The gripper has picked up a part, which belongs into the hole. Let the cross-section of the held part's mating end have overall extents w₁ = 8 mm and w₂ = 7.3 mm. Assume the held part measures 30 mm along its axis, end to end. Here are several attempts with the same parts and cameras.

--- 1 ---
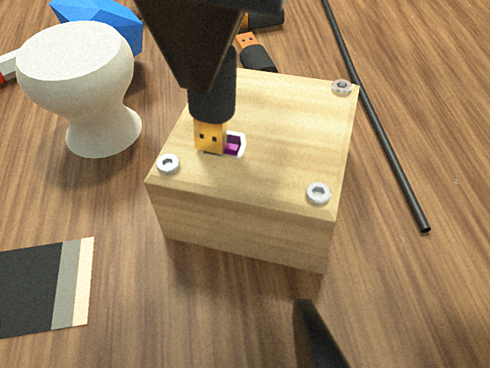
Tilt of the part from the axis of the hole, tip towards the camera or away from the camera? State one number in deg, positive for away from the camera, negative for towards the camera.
0
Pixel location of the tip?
(212, 143)
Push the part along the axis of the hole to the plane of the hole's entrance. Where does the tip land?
(212, 144)
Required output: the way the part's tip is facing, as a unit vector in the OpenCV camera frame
[-0.05, 0.63, 0.77]

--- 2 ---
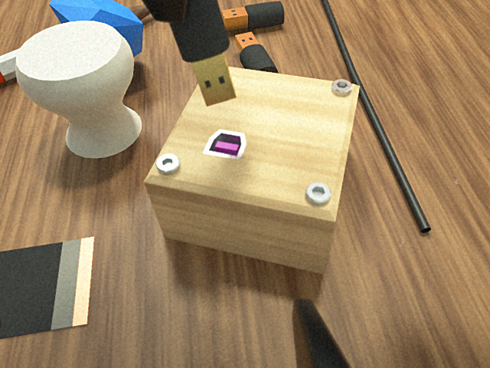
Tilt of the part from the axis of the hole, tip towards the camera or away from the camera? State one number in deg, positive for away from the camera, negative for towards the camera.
-17
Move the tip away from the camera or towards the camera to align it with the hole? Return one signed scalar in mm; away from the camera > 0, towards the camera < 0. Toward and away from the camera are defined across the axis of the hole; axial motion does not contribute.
-1.9
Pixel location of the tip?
(221, 97)
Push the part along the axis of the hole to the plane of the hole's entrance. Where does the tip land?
(226, 139)
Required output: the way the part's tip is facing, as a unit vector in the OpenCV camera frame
[0.27, 0.78, 0.57]

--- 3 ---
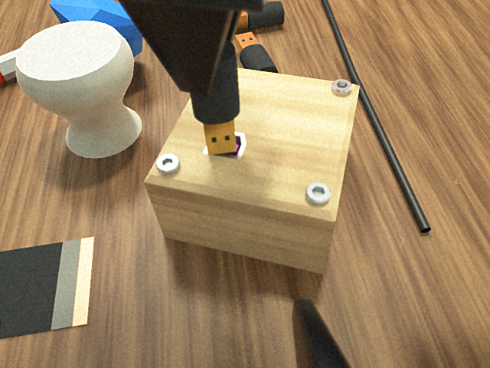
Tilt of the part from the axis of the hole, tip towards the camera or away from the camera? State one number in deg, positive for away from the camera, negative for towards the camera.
-1
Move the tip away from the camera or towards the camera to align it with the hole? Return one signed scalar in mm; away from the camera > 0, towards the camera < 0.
1.1
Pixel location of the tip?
(220, 144)
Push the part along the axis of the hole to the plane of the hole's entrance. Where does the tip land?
(221, 147)
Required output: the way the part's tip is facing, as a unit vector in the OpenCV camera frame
[0.03, 0.64, 0.77]

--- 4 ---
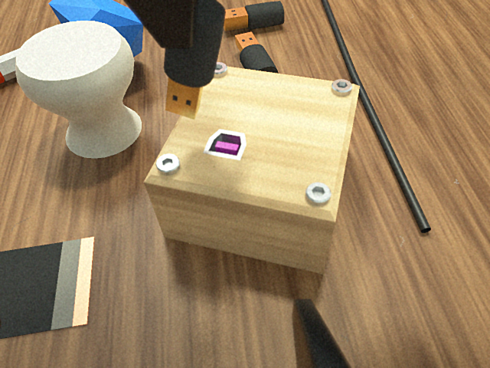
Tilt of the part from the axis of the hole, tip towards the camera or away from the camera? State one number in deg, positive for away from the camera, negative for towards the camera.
7
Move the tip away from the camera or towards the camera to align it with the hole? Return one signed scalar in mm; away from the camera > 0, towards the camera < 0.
-4.5
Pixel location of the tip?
(183, 106)
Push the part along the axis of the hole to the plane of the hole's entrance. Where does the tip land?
(190, 138)
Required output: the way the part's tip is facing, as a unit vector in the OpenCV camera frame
[-0.23, 0.54, 0.81]

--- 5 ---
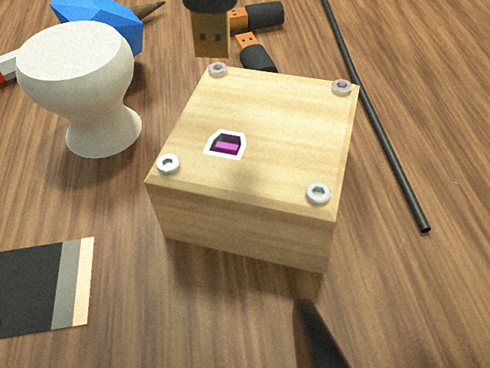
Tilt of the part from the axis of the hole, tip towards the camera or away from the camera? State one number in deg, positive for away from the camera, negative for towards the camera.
0
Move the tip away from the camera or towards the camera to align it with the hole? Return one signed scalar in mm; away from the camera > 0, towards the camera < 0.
-5.8
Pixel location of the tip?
(213, 50)
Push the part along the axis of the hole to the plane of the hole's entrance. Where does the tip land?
(222, 129)
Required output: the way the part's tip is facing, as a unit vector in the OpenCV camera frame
[0.00, 0.63, 0.77]

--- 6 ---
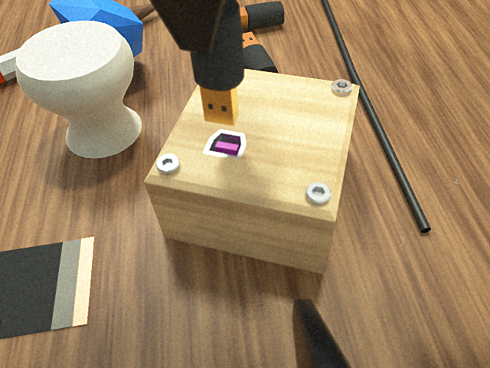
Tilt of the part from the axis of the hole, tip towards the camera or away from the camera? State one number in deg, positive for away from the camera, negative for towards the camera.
0
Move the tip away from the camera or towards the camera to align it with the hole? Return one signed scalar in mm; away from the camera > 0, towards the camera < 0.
0.0
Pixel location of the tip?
(223, 115)
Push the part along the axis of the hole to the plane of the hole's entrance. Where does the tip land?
(226, 143)
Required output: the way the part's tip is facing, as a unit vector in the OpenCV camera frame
[0.04, 0.62, 0.78]

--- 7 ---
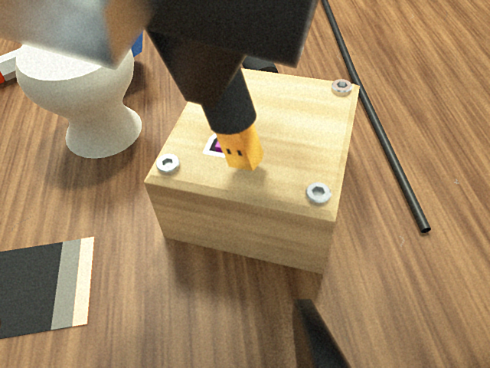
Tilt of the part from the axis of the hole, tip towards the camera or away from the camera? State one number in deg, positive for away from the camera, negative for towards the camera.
-14
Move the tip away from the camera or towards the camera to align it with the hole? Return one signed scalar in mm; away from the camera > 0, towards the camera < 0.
10.1
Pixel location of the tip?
(248, 161)
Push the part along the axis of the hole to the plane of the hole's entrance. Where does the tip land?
(248, 168)
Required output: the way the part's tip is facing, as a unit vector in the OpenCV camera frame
[0.30, 0.75, 0.59]

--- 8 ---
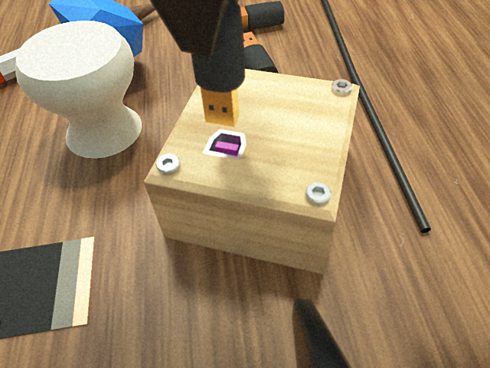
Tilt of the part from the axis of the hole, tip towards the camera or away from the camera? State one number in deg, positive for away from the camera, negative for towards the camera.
0
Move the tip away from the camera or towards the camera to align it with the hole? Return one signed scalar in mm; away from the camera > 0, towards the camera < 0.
-0.1
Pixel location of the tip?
(224, 116)
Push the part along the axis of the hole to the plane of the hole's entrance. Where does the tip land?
(227, 143)
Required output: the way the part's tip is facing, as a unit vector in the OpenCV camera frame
[0.03, 0.62, 0.78]
